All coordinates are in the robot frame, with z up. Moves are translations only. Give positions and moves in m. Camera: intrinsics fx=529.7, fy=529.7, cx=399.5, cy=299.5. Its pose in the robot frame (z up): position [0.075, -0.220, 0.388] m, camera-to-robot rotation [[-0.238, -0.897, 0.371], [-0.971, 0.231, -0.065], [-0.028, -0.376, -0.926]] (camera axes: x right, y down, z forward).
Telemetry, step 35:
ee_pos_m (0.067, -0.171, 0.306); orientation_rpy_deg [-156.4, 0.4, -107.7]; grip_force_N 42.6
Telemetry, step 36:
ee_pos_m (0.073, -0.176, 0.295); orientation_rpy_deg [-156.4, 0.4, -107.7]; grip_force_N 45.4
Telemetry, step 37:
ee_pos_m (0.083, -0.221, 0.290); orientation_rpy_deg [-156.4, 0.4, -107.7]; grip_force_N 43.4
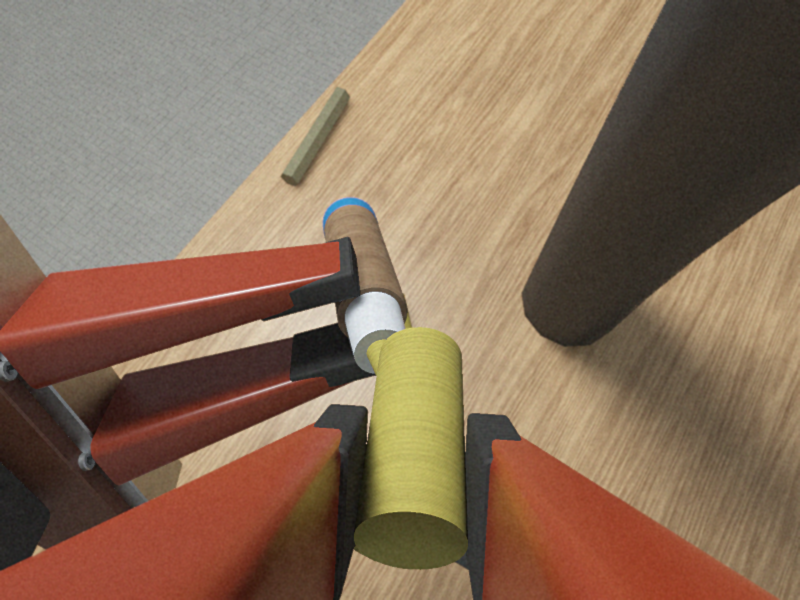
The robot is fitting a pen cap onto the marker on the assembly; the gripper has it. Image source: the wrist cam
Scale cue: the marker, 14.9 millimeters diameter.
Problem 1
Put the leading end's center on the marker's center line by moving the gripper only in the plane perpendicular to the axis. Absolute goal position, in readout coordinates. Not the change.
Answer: (0.079, -0.213, 0.285)
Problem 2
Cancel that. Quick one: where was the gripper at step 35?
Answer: (0.067, -0.171, 0.306)
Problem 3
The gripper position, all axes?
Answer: (0.083, -0.221, 0.290)
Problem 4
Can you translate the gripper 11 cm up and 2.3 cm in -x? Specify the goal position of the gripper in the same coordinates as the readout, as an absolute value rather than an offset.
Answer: (0.060, -0.221, 0.400)
